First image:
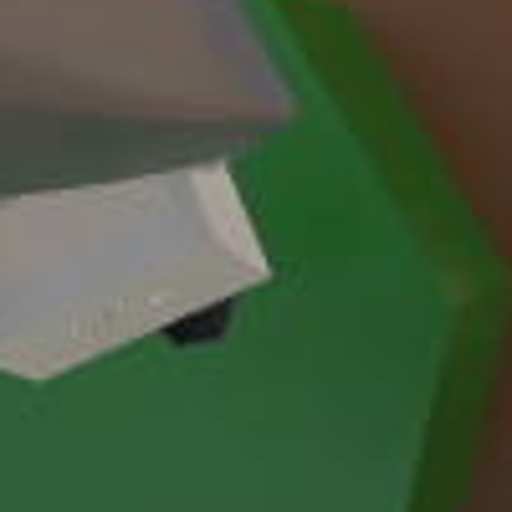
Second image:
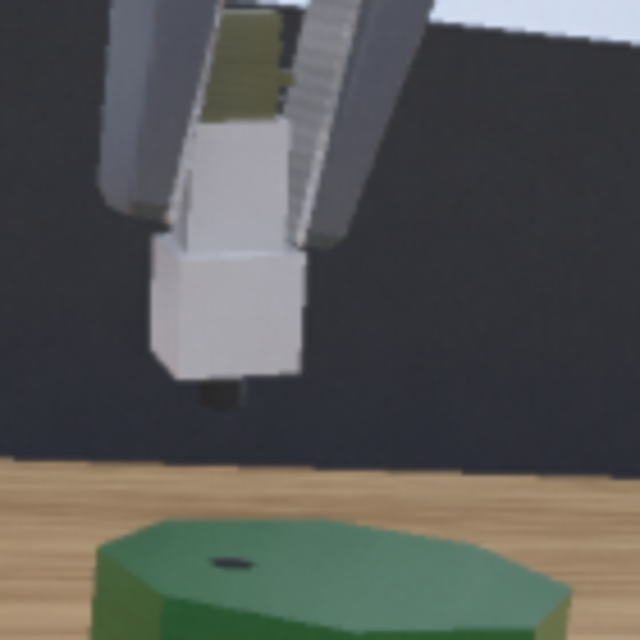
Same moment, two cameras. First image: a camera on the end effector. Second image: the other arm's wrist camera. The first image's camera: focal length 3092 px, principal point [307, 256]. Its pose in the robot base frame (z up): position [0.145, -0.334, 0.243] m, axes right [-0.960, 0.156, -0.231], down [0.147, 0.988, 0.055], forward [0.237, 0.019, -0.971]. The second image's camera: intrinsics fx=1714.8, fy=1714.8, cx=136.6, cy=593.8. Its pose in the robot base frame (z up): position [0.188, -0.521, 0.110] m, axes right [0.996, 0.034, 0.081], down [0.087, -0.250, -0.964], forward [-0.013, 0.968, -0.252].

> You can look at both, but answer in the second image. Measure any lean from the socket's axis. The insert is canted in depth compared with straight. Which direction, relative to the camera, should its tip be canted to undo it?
Toward the camera

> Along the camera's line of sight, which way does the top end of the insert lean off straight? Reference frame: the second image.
Toward the camera

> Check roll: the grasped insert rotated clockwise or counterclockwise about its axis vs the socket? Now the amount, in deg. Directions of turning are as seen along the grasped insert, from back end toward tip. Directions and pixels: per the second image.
Counterclockwise, 16 degrees

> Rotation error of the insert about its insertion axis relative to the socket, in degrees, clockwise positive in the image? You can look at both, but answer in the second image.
-16

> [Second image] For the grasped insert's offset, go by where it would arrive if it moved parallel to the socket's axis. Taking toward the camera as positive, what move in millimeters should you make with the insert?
-4 mm

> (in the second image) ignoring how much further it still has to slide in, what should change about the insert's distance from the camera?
make it farther

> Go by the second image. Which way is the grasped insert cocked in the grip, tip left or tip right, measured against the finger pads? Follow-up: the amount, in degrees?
Right, 13 degrees

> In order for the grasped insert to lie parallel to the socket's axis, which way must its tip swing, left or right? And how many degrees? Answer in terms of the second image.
Left, 3 degrees

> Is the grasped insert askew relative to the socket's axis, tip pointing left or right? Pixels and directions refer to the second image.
Right

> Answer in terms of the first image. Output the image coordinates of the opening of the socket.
[190, 301]

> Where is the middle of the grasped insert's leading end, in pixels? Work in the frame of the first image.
[137, 241]

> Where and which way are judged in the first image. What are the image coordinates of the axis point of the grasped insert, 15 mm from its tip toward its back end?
[61, 199]

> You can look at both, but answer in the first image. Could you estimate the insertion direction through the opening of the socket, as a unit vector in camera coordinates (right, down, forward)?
[0.23, -0.05, 0.97]

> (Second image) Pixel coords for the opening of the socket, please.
[232, 563]

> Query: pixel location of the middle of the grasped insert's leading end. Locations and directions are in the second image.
[222, 403]

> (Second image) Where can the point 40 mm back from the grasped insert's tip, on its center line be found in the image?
[234, 24]

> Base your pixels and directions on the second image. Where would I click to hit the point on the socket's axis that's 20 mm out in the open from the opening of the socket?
[249, 391]

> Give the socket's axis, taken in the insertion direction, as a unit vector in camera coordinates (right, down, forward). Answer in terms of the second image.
[-0.08, 0.96, 0.25]

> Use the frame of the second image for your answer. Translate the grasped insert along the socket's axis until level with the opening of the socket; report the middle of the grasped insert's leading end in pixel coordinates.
[206, 569]

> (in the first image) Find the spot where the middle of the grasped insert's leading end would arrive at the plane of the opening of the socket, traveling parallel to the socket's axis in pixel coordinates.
[227, 225]

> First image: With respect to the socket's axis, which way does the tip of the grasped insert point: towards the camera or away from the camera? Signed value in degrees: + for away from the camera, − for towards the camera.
4

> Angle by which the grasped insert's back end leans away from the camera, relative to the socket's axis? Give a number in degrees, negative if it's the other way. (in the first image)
-4
